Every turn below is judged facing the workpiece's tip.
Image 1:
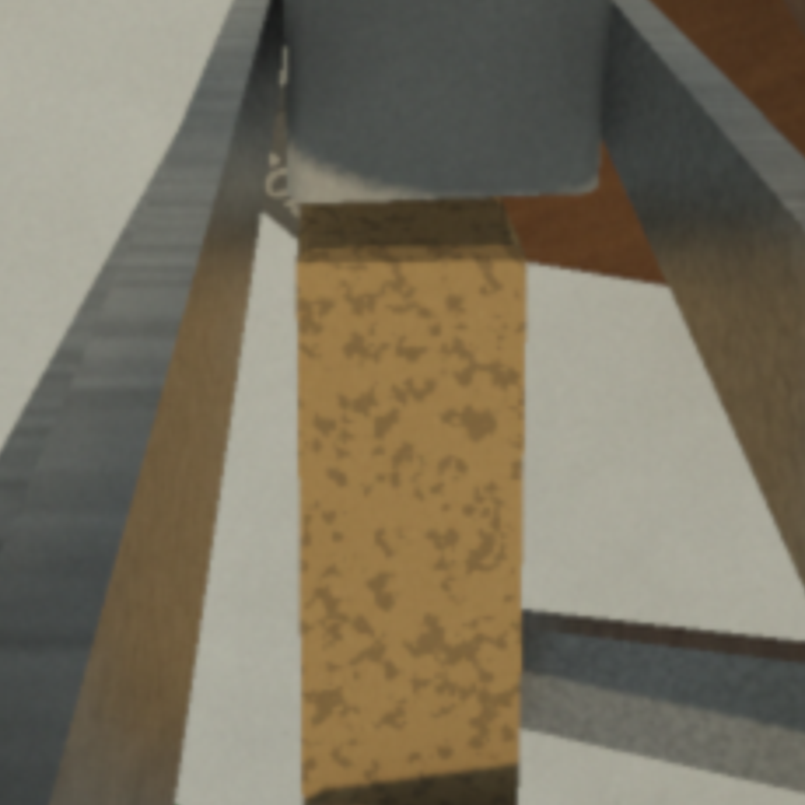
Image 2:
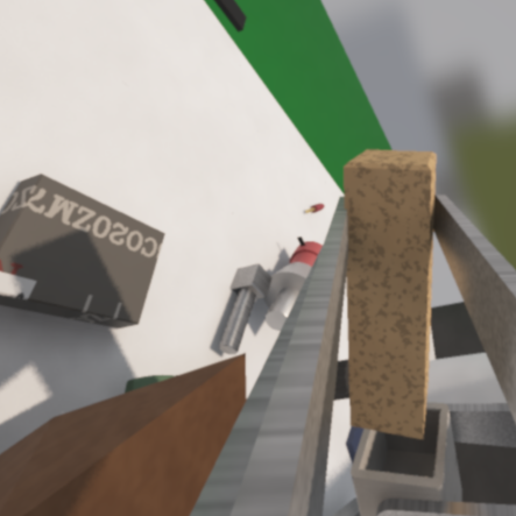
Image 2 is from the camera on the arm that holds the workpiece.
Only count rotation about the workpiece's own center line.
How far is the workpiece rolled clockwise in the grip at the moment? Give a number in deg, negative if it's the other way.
-14
